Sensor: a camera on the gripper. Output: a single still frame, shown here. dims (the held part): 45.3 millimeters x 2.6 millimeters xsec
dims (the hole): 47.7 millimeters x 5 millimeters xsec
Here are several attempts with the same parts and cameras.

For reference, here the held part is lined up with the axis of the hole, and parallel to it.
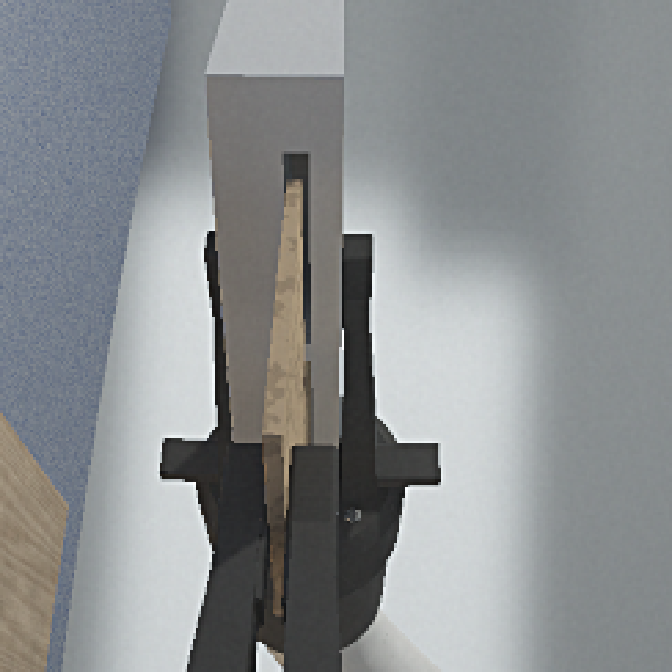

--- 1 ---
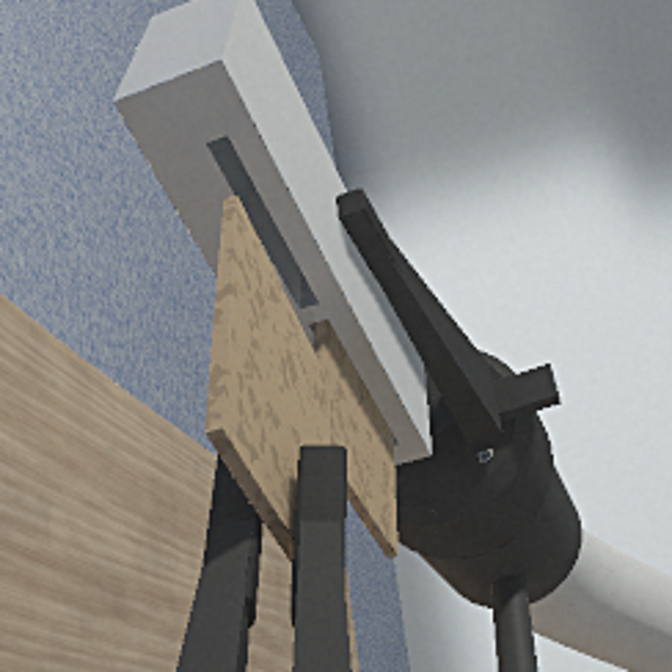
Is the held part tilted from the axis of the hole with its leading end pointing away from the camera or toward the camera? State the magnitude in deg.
Away, 3.9°

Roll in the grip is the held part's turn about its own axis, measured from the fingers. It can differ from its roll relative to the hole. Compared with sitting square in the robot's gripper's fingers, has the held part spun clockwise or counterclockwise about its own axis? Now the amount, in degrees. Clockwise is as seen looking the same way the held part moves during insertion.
Counterclockwise, 20.5°

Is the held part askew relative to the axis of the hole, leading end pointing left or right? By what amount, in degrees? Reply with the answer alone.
Left, 3.5°

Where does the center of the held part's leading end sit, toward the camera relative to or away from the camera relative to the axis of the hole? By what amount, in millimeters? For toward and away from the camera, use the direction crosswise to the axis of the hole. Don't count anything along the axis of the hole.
Toward, 2.3 mm

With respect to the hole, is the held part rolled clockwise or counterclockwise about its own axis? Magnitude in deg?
Clockwise, 2.6°

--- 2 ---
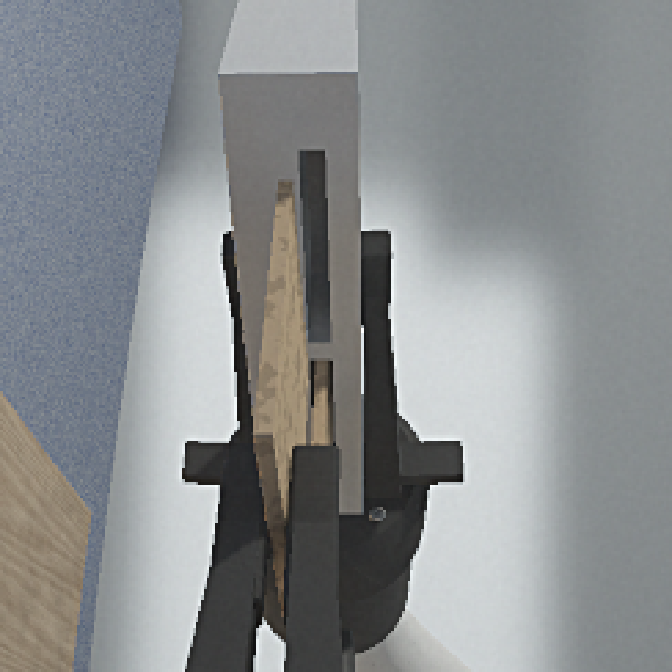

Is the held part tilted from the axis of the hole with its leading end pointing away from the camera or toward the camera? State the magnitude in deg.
0.0°

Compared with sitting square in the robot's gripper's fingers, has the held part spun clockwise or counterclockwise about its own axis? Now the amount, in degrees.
Counterclockwise, 3.1°

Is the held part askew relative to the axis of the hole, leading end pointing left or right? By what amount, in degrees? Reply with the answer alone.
Left, 0.3°

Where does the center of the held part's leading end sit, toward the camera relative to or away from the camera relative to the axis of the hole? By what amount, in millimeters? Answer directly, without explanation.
Away, 1.2 mm

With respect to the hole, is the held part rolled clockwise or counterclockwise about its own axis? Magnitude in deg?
Counterclockwise, 1.4°

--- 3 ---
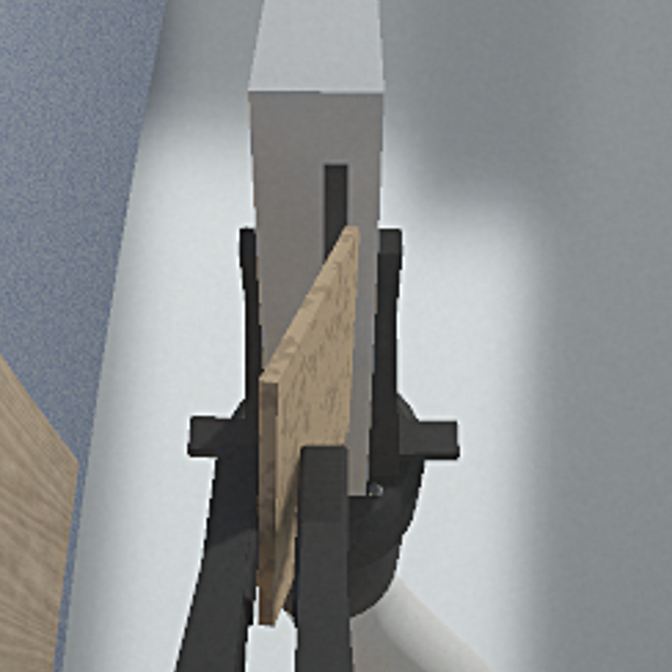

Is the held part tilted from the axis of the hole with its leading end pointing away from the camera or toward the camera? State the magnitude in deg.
Away, 18.4°

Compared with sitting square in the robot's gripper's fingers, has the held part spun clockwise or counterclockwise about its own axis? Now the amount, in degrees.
Clockwise, 1.8°

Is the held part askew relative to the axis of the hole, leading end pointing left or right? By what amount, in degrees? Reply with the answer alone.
Right, 10.9°

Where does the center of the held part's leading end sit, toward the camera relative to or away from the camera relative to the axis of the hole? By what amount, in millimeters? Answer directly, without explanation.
Away, 6.2 mm

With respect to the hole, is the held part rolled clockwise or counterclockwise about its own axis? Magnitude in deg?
0.0°

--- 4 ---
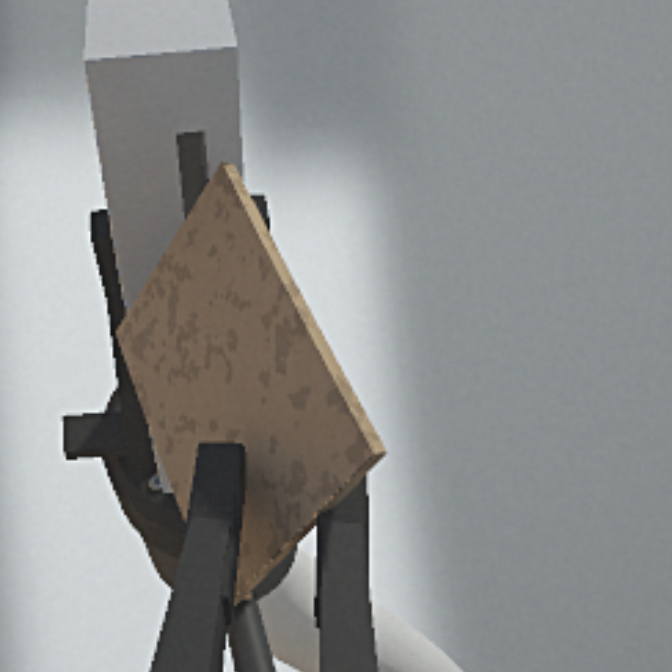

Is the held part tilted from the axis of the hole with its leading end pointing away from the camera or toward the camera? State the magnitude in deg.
Toward, 6.5°

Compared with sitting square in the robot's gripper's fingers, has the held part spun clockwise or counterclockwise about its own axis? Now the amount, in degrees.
Clockwise, 34.2°

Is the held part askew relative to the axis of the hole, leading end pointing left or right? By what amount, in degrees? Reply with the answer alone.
Left, 13.0°

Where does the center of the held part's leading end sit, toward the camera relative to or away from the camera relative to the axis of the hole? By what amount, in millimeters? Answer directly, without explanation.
Away, 1.5 mm

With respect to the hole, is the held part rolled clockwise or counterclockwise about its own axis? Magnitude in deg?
Clockwise, 31.3°

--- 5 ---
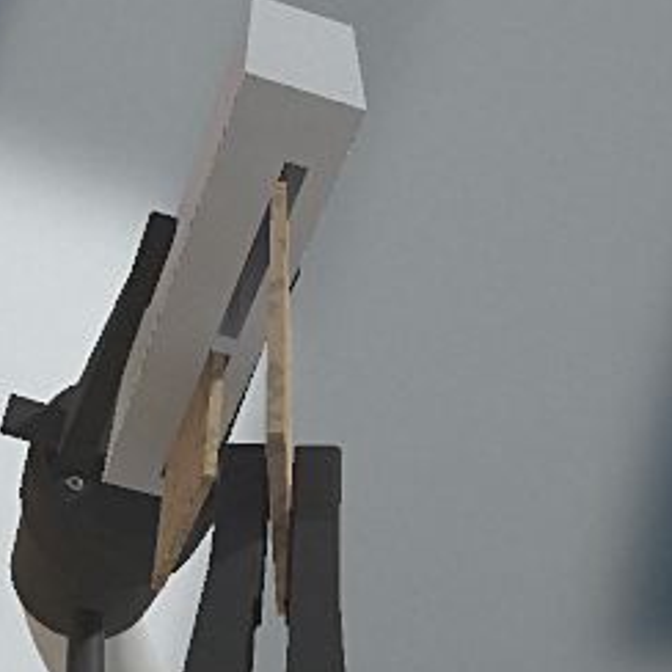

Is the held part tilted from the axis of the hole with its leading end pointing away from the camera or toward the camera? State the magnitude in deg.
Toward, 1.2°

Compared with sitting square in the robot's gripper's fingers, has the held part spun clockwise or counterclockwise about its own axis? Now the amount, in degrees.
0.0°

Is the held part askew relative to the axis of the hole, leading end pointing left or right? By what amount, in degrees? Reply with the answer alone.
Right, 0.1°

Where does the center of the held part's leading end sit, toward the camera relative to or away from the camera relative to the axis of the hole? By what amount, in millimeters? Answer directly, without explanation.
Toward, 7.0 mm

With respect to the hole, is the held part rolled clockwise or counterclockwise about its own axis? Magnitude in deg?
Counterclockwise, 20.2°

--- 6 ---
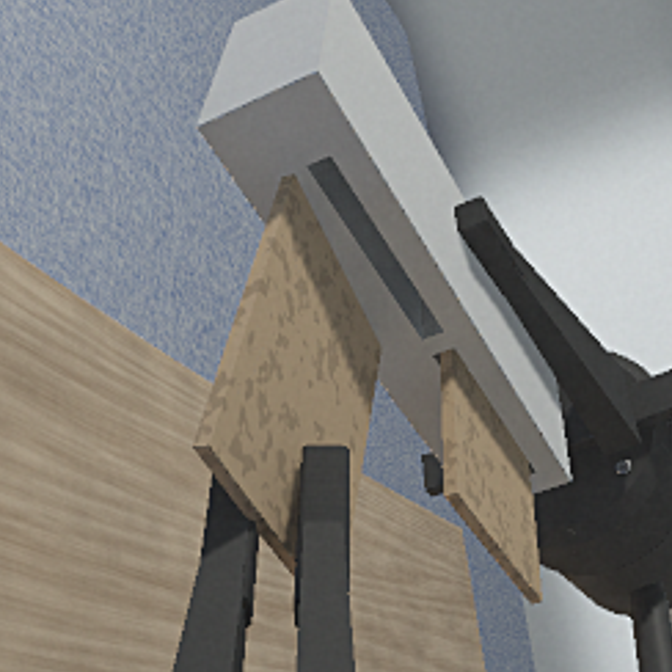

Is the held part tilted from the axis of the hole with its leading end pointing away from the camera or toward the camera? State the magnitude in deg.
Toward, 2.8°

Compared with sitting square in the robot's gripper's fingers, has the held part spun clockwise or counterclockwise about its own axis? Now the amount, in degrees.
Counterclockwise, 22.1°

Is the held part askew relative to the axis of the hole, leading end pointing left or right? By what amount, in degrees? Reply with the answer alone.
Right, 4.9°

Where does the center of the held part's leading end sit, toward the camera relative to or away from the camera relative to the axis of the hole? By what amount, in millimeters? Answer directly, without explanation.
Away, 2.0 mm

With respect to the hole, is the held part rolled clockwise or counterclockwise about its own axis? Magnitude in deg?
Clockwise, 7.3°

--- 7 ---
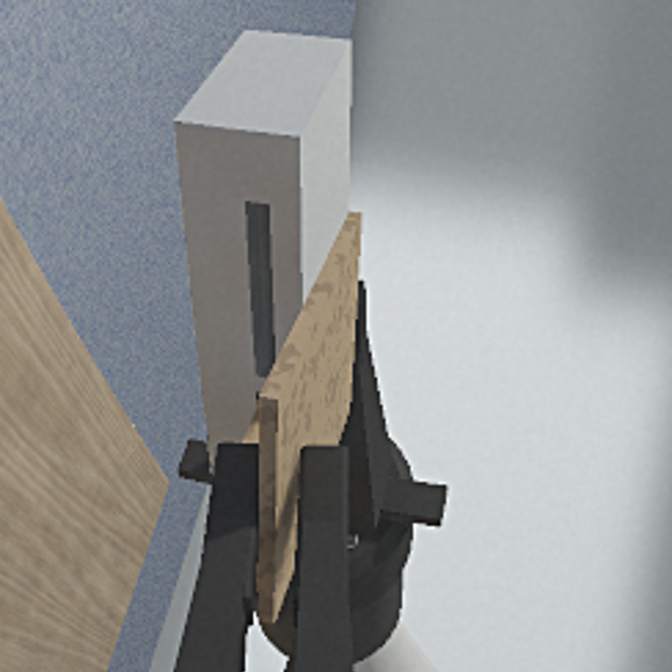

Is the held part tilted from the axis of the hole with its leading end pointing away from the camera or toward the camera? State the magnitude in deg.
Away, 10.1°

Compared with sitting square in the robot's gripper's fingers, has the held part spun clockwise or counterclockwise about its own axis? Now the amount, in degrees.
Clockwise, 2.1°

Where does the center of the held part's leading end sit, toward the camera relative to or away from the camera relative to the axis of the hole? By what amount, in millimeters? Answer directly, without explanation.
Toward, 10.2 mm

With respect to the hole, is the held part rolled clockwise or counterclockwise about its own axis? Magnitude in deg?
0.0°
